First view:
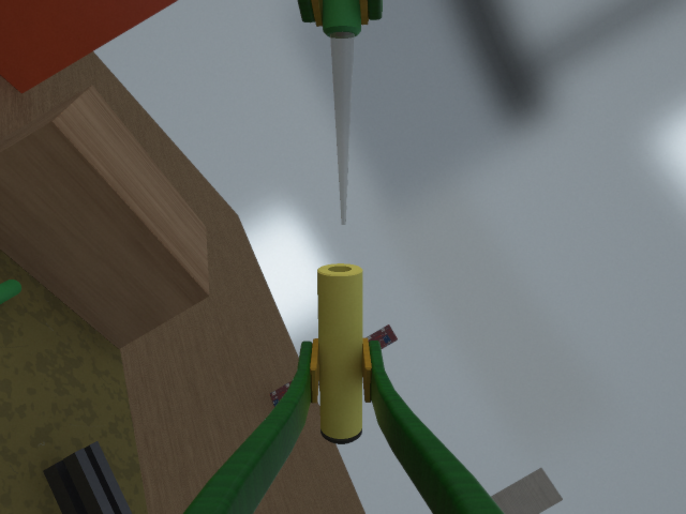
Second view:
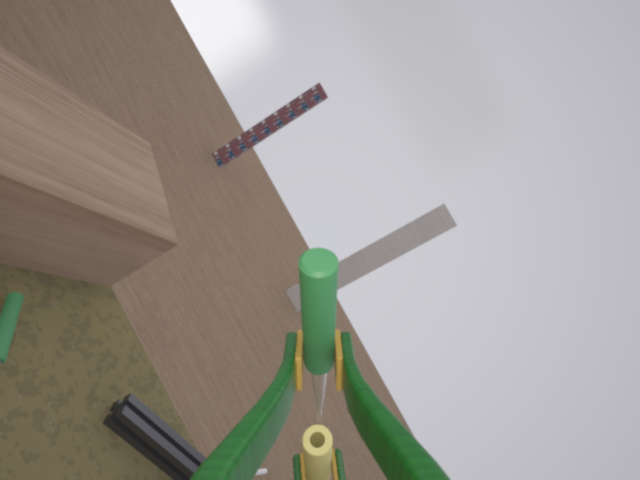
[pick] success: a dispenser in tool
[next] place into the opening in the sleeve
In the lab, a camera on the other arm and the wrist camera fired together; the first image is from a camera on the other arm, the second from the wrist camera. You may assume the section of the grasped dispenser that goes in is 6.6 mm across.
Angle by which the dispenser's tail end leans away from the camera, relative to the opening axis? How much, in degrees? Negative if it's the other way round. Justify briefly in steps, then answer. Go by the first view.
If it were straight, the dispenser would be seen about 81° from end-on
It's seen about 81° from end-on
Its tail end leans 81 - 81 = 0°
Final answer: 0
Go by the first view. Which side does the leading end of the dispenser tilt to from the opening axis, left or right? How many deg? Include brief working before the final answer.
Leading end at (343,224)
50 mm back along its center line: (342,45)
If it were straight, that would be at (342,45)
The difference has a component of 0.0 px right
At about 3.62 px/mm, that's 0.0 / 3.62 = 0.0 mm
Its tail end leans asin(0.0 / 50) = 0° that way
Final answer: 0 degrees
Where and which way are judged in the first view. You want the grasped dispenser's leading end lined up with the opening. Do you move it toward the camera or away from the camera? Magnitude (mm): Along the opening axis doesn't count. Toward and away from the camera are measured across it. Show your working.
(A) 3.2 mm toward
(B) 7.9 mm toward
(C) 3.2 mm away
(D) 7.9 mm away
The first view: leading end at (343,224), opening at (339,268)
The second view: leading end at (319,420), opening at (317,439)
Let g be the gap along the axis, d the offset away from the first view's camera, and s the offset to the right in the first view
s ≈ 1.3 mm
In the first view it looks 13.6 mm out along the axis: 0.97 g + 0.26 d = 13.6
In the second view it looks 7.5 mm out along the axis: 0.33 g + 0.94 d + 0.09 s = 7.5
Solving: g = 13.2 mm, d = 3.2 mm
Final answer: A
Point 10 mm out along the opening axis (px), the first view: (339,236)
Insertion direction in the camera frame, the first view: [0.01, 0.97, 0.23]
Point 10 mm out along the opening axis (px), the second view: (317,431)
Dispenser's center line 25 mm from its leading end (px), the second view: (319,396)
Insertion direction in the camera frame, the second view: [0.00, 0.70, 0.71]
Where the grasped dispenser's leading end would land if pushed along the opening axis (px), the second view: (319,431)
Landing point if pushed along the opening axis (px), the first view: (343,266)
